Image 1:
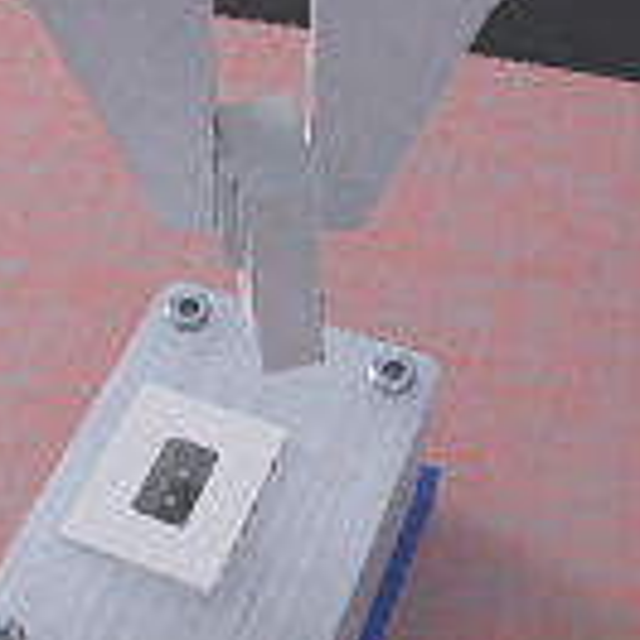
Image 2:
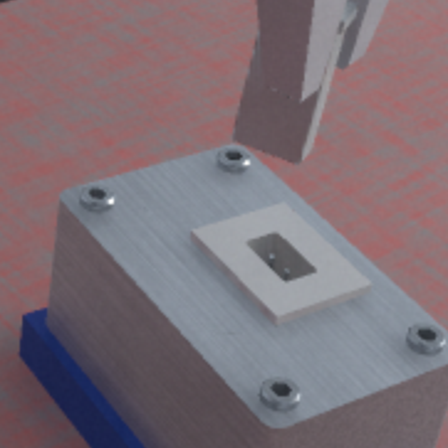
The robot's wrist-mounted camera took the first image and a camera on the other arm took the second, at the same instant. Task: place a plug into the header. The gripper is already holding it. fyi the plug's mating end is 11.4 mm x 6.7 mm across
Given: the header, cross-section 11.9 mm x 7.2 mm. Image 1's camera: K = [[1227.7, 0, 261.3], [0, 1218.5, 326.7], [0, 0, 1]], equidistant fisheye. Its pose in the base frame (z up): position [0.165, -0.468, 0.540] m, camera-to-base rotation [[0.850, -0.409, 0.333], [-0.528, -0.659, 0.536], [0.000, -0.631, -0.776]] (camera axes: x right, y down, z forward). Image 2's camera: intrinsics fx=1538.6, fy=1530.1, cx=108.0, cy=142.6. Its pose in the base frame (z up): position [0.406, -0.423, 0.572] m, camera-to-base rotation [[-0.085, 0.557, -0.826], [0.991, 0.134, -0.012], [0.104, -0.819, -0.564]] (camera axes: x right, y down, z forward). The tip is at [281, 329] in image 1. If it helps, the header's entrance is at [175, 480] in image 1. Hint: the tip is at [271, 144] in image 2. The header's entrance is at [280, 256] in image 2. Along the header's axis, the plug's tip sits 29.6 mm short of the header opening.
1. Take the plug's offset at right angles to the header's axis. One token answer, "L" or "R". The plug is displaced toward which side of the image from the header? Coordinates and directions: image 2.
L
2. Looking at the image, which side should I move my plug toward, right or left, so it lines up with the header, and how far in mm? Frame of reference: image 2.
Right, 5 mm
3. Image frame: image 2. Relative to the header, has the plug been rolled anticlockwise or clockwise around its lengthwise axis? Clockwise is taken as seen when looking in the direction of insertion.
anticlockwise
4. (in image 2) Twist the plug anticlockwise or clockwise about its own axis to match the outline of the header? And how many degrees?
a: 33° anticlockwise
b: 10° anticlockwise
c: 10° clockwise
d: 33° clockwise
d
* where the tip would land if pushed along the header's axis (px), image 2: [241, 291]
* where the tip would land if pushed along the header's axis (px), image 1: [278, 480]
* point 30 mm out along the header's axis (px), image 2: [312, 110]
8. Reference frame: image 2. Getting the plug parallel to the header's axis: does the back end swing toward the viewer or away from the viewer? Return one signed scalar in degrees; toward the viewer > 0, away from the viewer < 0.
+3
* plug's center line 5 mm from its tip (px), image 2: [278, 116]
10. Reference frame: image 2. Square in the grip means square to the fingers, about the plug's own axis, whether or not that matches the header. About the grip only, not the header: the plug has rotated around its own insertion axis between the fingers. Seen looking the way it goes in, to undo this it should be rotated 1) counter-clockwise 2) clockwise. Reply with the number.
2
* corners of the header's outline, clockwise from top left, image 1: [169, 434], [221, 452], [183, 528], [128, 509]
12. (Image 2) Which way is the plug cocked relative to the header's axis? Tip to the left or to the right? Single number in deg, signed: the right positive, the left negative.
-3
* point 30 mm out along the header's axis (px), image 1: [159, 328]
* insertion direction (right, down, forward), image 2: [-0.10, 0.82, 0.56]
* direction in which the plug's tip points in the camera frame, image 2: [-0.16, 0.83, 0.53]
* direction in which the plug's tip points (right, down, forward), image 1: [0.06, 0.65, 0.76]
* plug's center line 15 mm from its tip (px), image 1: [272, 226]
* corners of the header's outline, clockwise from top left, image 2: [243, 241], [276, 231], [318, 271], [284, 282]
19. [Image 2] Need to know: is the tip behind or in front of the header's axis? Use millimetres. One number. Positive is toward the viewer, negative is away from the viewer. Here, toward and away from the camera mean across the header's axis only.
+11
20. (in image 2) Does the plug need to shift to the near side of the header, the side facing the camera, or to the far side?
far
